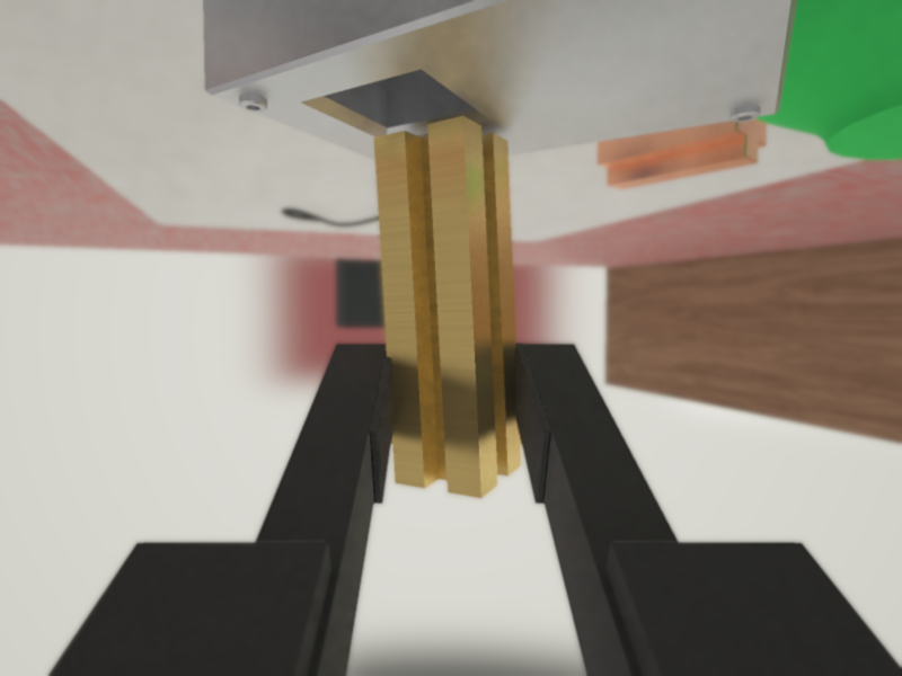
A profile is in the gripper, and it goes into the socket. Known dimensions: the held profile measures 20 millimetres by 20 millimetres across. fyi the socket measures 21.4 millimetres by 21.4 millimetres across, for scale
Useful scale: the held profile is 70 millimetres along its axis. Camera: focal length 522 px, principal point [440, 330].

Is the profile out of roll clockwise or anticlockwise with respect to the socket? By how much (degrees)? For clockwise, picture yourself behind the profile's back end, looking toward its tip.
Anticlockwise, 0.3 degrees

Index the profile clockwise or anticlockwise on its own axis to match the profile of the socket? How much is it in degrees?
Clockwise, 0.3 degrees

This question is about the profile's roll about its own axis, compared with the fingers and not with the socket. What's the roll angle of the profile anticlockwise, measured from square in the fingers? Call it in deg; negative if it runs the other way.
30.6

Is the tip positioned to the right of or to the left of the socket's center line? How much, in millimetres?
Right, 8.3 mm

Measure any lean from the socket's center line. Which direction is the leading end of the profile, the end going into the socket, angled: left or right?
left

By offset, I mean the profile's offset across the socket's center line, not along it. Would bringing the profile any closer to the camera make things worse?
No

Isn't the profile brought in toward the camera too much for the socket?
No

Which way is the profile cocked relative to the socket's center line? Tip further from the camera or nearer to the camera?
Nearer

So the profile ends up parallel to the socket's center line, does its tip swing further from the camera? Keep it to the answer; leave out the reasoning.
Yes

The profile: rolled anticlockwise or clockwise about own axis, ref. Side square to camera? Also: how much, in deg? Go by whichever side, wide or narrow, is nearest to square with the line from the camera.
Anticlockwise, 29.5 degrees
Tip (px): [442, 139]
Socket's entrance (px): [400, 111]
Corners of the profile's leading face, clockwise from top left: [373, 137], [463, 115], [507, 140], [427, 157]
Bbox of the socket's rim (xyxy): [316, 76, 477, 137]
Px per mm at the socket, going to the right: 5.4
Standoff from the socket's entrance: 2.0 mm
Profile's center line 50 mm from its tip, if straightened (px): [442, 383]
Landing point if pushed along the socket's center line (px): [442, 129]
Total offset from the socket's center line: 12.4 mm
